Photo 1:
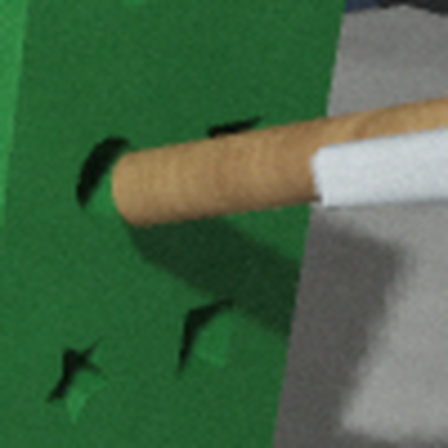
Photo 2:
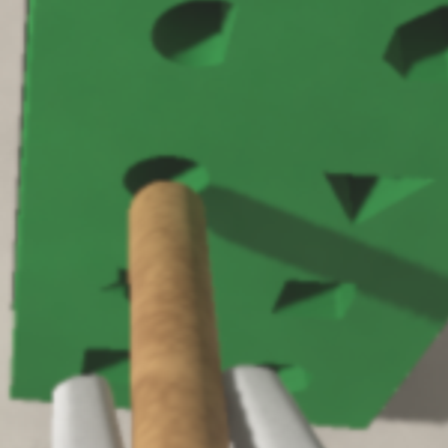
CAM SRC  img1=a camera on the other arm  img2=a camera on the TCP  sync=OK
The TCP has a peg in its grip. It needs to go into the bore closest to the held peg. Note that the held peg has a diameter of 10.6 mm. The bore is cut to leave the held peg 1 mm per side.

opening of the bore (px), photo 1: (106, 177)
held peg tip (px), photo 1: (132, 190)
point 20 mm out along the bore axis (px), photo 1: (214, 222)
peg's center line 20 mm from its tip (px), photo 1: (239, 173)
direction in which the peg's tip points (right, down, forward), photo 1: [-0.62, 0.17, 0.77]
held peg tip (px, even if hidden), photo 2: (166, 209)
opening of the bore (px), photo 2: (165, 180)
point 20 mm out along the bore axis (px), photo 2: (164, 297)
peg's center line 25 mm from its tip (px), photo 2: (172, 308)
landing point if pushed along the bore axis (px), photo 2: (167, 182)
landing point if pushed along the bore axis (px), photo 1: (107, 179)

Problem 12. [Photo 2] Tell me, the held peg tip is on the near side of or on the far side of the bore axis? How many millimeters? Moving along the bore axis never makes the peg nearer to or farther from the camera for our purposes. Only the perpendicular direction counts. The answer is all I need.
0.4 mm to the far side

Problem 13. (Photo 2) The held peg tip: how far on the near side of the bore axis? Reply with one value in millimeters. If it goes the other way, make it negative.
-0.4

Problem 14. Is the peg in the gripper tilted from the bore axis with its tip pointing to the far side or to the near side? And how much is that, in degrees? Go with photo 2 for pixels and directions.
25 degrees to the far side

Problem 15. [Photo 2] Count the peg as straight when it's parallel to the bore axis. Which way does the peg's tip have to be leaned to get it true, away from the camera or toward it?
Toward

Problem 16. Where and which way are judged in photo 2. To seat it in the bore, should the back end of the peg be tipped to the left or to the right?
left
